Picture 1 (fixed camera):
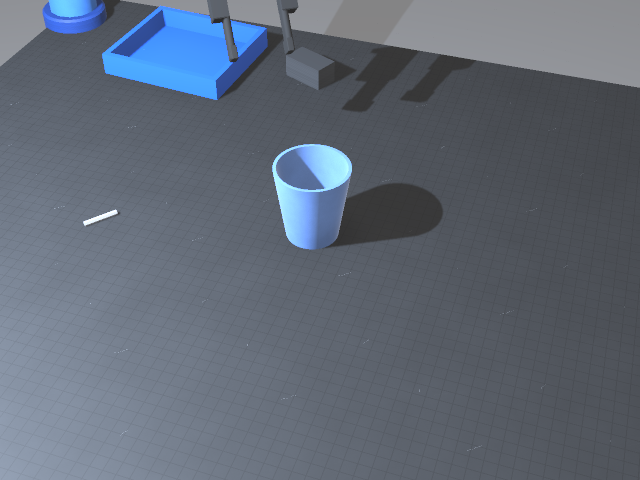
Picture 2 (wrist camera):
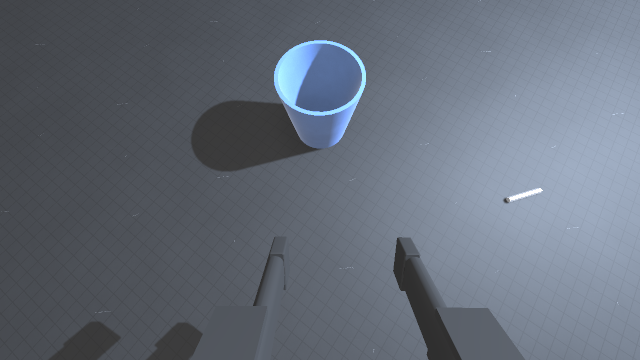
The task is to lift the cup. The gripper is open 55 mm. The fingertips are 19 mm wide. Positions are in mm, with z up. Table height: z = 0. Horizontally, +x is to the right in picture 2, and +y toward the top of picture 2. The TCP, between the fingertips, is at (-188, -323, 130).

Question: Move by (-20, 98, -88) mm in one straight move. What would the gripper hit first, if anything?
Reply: Nothing

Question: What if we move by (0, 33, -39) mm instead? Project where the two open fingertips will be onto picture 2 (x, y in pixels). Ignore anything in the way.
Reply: (297, 209) and (376, 209)

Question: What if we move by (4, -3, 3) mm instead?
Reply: (295, 259) and (404, 259)

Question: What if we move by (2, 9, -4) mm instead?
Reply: (294, 237) and (394, 237)

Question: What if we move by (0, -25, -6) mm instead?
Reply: (288, 306) and (396, 307)

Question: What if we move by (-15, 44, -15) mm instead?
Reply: (271, 184) and (358, 184)

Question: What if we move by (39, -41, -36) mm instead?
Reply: (358, 329) and (451, 330)
